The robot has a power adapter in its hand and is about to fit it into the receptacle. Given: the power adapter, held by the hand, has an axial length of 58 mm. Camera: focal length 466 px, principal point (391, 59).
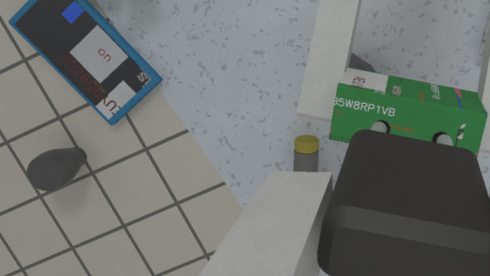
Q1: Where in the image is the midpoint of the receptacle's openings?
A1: (411, 134)
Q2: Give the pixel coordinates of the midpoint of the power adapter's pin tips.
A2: (411, 134)
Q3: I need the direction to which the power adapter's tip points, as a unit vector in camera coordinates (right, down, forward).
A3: [0.05, -0.22, 0.97]
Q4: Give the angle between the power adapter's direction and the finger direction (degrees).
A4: 1
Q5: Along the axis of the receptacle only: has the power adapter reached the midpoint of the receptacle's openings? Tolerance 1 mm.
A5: no
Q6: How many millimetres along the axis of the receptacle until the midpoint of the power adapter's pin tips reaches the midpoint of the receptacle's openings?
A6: 11.6 mm
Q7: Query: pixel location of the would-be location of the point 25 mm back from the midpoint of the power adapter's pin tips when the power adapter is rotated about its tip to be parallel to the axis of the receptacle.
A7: (411, 174)
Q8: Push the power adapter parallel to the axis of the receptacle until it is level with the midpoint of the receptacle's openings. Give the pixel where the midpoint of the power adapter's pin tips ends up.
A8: (411, 120)
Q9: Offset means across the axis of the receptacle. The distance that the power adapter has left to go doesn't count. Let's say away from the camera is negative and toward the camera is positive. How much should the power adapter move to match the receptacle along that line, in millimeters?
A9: -4.7 mm
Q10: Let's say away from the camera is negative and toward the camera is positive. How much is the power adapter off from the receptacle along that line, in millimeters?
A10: +4.7 mm
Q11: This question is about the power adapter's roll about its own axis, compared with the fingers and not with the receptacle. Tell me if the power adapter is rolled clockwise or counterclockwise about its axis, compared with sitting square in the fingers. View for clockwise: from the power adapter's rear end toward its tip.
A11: clockwise
